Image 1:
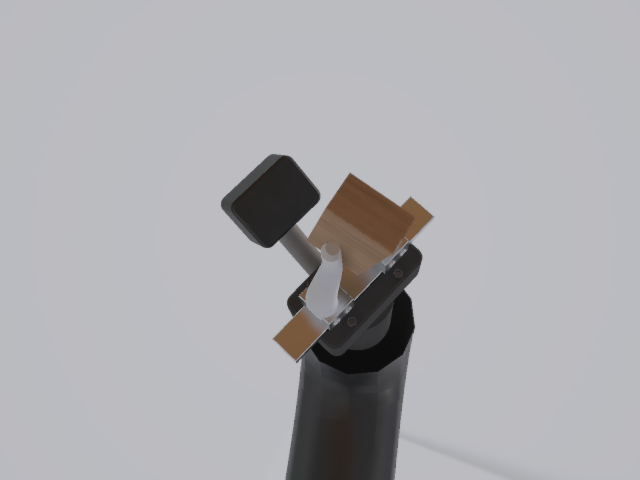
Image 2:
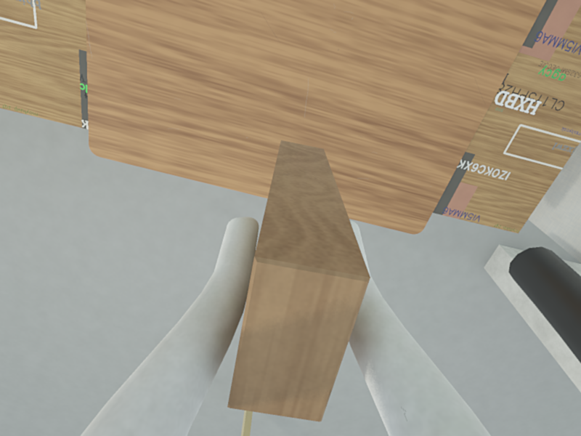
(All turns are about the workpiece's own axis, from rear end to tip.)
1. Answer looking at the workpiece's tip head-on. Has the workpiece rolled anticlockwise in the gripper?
yes
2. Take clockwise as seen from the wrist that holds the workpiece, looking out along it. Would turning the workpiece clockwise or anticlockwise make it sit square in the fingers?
anticlockwise
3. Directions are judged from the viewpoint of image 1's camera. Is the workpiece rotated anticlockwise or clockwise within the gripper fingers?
anticlockwise
